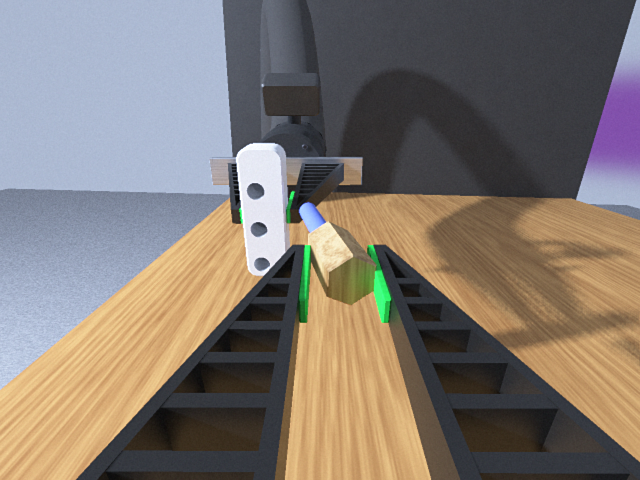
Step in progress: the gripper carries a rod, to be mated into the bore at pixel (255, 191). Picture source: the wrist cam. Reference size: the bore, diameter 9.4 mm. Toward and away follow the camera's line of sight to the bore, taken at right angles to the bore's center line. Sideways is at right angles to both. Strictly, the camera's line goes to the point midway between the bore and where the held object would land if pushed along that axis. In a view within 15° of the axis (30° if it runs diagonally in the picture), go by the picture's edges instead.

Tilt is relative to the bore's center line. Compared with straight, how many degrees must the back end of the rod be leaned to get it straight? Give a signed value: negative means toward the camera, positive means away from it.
+5.4°
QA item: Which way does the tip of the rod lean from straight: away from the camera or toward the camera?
The tip leans 5.4° away from the camera.
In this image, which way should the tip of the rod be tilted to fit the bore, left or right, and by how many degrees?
Right, 12.5 degrees
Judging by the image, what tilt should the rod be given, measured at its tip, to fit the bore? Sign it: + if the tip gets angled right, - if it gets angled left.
12.5°
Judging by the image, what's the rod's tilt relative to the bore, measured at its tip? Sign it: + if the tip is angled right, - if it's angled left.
-12.5°
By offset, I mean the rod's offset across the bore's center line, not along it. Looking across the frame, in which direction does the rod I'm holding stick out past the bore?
To the right.
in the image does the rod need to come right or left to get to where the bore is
left
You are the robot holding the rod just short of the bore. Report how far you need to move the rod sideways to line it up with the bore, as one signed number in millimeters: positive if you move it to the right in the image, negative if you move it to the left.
-28.9 mm
